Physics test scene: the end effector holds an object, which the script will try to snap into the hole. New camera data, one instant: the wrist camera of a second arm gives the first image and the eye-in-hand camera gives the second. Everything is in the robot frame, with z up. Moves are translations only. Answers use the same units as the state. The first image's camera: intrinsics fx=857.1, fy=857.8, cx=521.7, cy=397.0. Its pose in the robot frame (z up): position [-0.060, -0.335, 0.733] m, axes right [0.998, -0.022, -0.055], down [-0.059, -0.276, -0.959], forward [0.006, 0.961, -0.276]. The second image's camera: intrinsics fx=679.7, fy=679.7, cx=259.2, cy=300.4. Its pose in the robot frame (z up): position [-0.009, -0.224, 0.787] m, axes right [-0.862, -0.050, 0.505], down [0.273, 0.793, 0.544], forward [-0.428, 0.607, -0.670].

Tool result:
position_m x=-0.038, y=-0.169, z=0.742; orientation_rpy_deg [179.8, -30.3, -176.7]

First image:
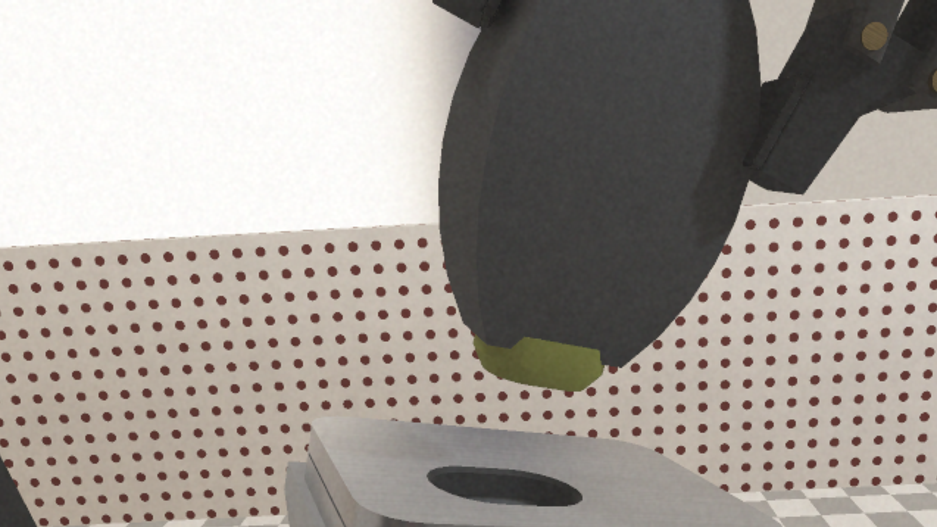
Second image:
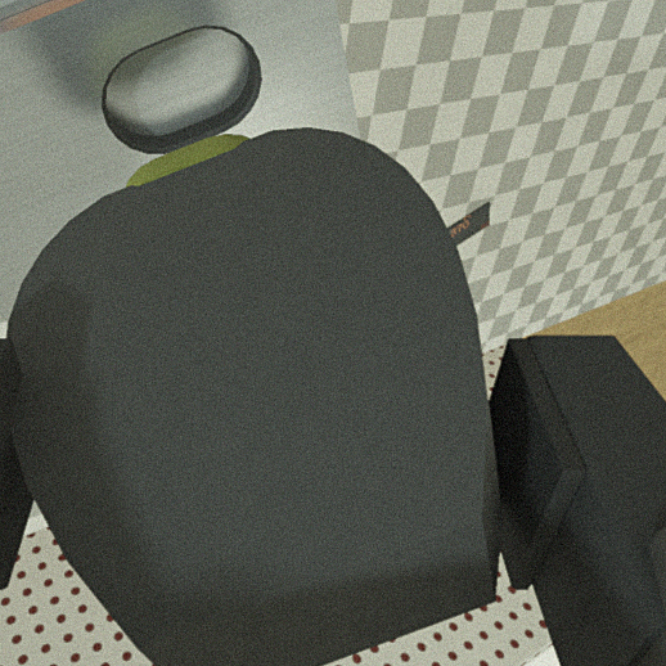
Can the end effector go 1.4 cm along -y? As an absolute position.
x=-0.038, y=-0.183, z=0.742
